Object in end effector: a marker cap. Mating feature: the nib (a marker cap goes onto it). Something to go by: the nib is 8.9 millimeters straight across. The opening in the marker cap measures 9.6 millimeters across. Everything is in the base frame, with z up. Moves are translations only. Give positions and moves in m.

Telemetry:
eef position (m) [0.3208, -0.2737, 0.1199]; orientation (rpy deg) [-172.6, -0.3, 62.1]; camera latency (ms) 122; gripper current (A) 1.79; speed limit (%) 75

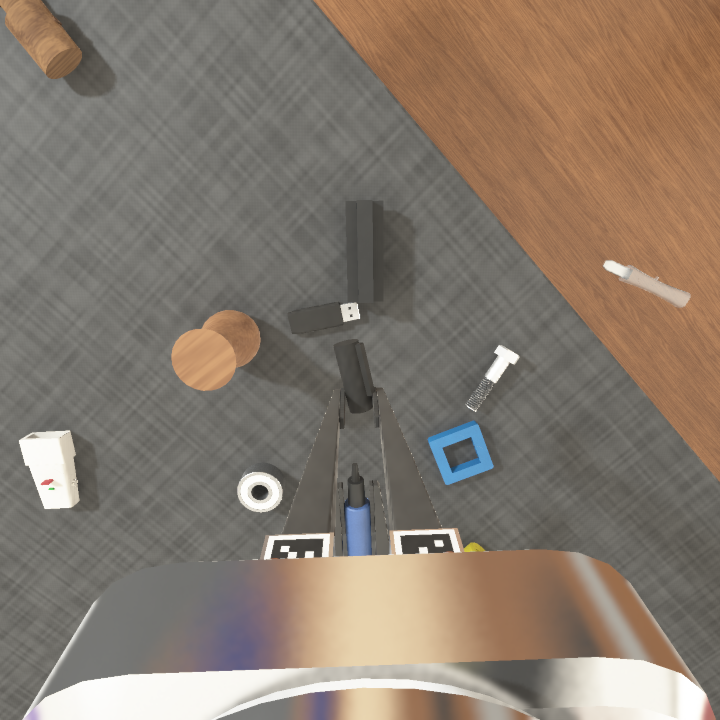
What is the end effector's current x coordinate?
0.3208
